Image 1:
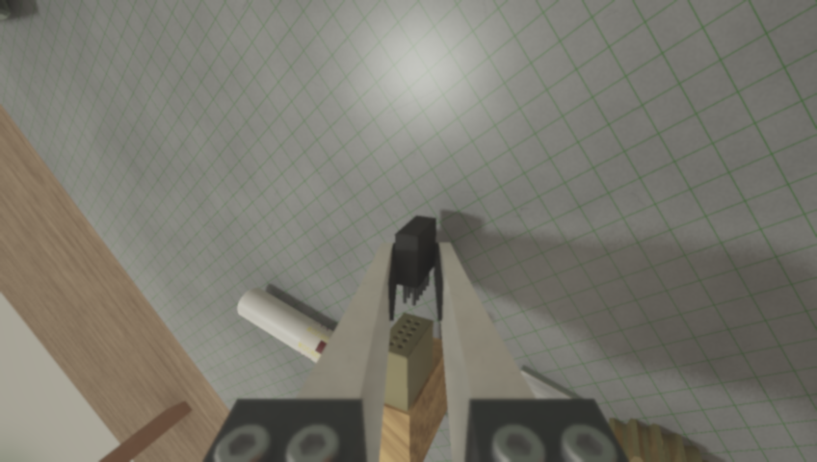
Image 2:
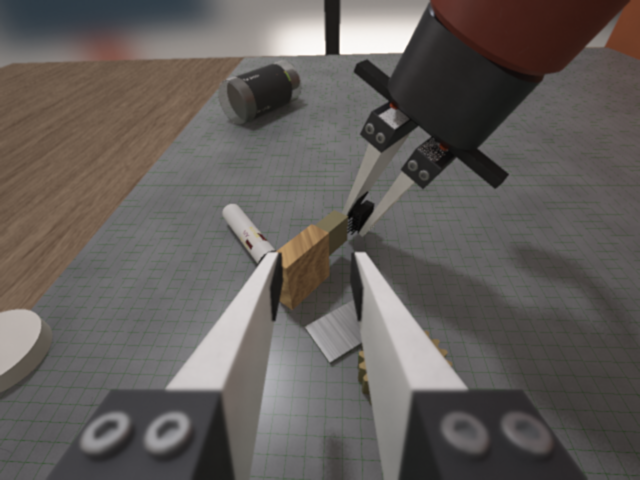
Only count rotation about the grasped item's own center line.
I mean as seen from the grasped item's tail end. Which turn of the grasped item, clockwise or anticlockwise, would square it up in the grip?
Anticlockwise
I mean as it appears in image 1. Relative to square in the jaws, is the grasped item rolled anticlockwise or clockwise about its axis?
Clockwise
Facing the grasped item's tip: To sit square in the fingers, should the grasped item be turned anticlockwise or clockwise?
Clockwise
